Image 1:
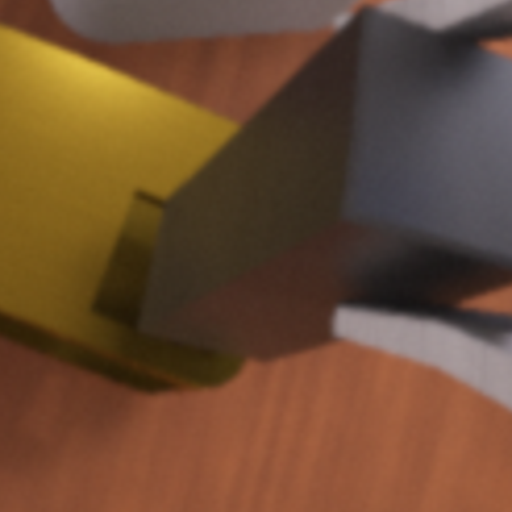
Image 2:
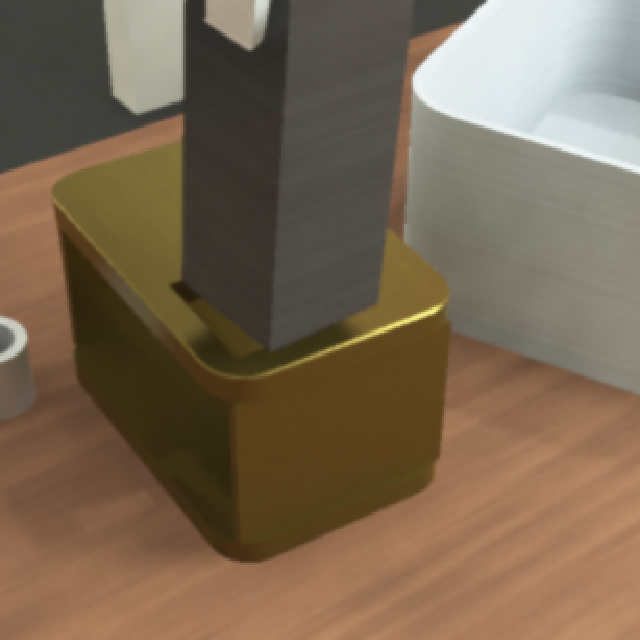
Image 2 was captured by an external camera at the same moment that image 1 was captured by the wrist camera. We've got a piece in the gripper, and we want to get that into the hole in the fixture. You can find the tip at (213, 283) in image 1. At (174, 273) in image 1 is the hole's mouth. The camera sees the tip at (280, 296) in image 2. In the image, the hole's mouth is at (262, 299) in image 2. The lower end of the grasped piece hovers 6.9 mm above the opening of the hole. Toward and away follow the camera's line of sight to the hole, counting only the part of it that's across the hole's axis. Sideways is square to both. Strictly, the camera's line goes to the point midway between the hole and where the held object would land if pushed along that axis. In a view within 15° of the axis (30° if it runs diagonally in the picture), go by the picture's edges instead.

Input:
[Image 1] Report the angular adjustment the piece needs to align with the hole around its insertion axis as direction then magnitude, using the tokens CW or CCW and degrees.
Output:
CW 7.9

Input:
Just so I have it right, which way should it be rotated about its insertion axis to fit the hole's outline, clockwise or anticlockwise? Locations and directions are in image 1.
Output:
Clockwise

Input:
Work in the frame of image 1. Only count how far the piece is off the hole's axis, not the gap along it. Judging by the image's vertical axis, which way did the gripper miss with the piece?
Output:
Down

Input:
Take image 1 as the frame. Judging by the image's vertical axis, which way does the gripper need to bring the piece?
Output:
Up

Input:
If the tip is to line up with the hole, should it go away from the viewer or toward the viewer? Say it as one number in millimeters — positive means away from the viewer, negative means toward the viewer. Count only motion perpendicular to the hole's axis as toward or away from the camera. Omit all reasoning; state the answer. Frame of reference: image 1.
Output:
-5.9

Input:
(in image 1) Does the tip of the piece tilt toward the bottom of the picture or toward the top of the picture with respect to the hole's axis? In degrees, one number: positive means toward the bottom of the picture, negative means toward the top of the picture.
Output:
1.0

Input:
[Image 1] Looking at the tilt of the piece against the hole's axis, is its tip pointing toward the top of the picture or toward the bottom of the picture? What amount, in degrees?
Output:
1.0° down

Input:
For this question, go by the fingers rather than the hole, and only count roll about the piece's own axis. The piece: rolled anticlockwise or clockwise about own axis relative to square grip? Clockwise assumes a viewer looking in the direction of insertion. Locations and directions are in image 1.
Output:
clockwise

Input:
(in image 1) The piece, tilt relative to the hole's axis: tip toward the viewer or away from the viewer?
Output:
toward

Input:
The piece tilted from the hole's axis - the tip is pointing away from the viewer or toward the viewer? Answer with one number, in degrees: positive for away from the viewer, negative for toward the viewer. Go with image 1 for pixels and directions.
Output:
-3.5
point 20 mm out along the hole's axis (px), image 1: (194, 261)
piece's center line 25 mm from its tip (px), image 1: (247, 263)
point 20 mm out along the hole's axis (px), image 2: (260, 234)
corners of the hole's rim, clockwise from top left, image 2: (168, 284), (285, 245), (357, 313), (236, 358)
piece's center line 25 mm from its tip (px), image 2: (285, 211)
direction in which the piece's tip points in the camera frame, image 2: [-0.12, 0.72, 0.68]
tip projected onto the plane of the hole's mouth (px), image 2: (280, 318)
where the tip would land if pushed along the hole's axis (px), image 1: (206, 287)
